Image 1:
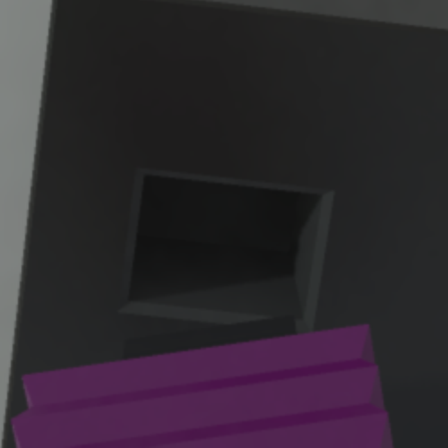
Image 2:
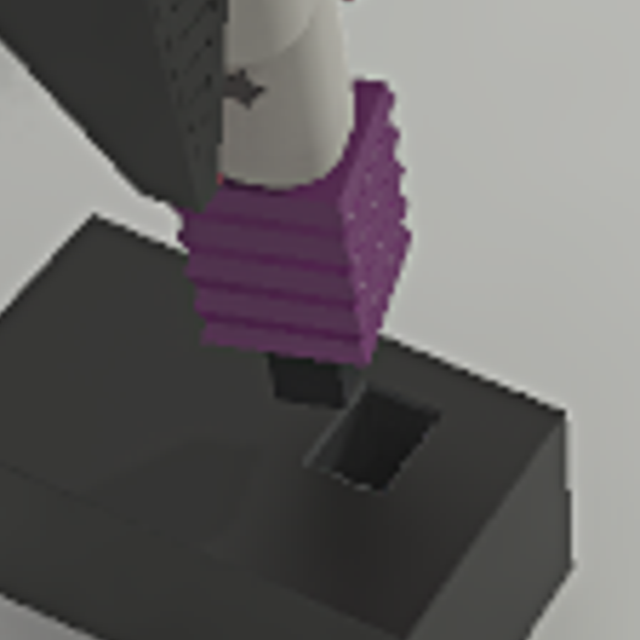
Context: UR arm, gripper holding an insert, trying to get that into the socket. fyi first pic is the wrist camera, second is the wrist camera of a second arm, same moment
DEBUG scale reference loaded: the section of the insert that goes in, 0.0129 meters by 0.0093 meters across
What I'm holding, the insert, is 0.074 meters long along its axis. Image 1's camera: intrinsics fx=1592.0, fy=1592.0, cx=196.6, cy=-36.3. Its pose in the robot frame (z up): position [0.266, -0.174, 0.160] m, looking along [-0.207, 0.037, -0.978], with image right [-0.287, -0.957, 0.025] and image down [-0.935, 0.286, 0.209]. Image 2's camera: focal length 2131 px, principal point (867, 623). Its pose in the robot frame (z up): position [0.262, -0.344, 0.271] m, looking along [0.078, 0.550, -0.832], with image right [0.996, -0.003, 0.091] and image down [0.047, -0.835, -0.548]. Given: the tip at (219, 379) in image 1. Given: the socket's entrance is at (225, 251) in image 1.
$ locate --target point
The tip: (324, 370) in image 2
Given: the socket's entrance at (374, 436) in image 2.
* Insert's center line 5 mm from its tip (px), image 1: (219, 412)
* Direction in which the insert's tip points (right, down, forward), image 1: [0.01, -0.23, 0.97]
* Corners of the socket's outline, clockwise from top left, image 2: (366, 384), (437, 414), (381, 491), (309, 459)
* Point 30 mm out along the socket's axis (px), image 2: (349, 285)
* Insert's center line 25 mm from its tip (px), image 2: (299, 231)
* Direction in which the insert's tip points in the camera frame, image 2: [-0.08, 0.58, 0.81]
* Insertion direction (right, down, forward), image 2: [-0.09, 0.55, 0.83]
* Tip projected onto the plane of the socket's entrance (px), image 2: (333, 419)
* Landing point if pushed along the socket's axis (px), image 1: (214, 322)
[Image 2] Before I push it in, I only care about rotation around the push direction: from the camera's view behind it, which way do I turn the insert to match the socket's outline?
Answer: Clockwise
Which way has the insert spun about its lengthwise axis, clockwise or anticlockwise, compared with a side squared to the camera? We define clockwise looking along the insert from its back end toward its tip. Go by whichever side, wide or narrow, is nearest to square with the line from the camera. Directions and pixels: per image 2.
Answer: Clockwise
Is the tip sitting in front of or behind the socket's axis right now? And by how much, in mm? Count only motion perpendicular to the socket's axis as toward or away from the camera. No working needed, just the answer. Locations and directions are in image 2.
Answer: 4.0 mm behind
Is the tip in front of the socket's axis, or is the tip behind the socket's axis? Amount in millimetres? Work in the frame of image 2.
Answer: 4.0 mm behind
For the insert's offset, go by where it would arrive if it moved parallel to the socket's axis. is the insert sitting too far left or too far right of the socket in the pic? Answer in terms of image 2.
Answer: too far left
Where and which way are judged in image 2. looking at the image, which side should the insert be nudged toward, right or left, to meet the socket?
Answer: right
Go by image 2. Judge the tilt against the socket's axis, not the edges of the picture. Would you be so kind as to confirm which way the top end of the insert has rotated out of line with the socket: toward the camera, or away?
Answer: Away
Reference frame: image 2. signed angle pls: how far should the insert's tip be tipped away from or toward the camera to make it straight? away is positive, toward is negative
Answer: +2.3°
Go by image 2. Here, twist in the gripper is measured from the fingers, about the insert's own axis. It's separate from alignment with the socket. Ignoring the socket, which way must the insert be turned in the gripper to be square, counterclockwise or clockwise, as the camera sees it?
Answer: It must be turned clockwise in the gripper.
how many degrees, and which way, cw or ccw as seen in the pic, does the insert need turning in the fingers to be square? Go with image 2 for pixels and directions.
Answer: 10.1° cw
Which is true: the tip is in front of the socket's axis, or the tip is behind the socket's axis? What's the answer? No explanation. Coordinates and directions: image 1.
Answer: Behind
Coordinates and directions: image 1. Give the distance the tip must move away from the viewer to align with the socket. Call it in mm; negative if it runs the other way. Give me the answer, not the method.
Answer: -6.1
